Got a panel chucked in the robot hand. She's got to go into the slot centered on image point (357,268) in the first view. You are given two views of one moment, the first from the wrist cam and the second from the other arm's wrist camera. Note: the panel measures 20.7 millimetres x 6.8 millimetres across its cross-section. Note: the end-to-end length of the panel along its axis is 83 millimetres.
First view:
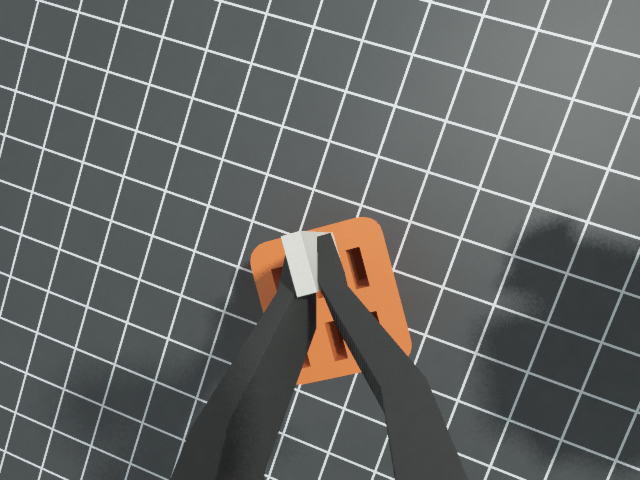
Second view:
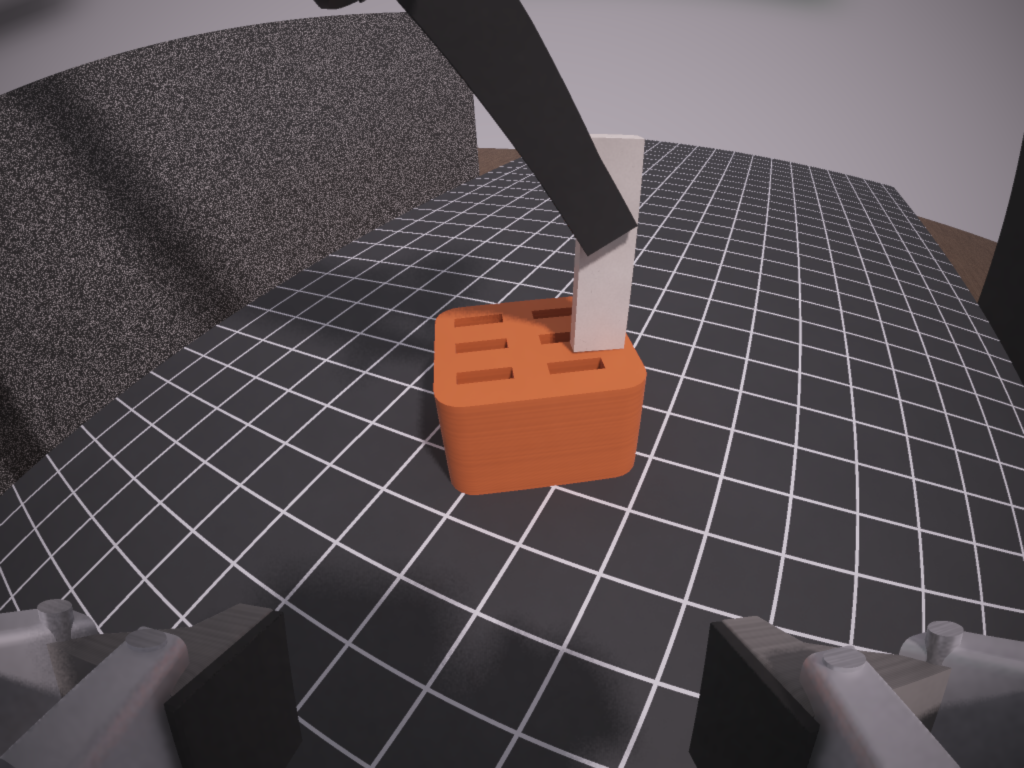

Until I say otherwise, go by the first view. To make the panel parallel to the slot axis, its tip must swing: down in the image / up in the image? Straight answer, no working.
Up
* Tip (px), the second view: (596, 346)
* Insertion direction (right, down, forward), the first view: [0.14, -0.05, 0.99]

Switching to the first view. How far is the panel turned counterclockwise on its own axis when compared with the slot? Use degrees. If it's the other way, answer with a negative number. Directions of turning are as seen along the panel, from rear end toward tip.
0.8
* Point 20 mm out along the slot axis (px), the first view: (355, 273)

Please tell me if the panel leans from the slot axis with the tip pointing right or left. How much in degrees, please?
Right, 1.0 degrees

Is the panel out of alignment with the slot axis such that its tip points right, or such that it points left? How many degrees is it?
Right, 1.0 degrees
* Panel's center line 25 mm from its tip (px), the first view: (325, 255)
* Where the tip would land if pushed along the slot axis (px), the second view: (596, 347)
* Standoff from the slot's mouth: 0.6 mm
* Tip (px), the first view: (332, 253)

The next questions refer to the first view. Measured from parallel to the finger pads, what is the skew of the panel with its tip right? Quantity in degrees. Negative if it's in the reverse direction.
0.3
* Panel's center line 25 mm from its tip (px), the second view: (601, 290)
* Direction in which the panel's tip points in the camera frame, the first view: [0.16, -0.01, 0.99]
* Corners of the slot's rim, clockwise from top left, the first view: (345, 250), (359, 246), (369, 286), (355, 289)
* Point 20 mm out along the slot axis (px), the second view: (576, 320)

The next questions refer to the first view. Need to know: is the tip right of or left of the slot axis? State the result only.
Left

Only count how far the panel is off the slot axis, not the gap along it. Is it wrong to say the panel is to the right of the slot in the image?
Yes
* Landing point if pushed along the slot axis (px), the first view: (332, 253)

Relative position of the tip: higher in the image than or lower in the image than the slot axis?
Higher

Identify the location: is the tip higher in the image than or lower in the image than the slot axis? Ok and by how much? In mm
Higher, 7.7 mm
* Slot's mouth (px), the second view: (576, 365)

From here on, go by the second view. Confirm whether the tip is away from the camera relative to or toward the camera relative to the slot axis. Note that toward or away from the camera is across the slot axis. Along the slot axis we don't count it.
Away

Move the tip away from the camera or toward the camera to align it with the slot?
Toward
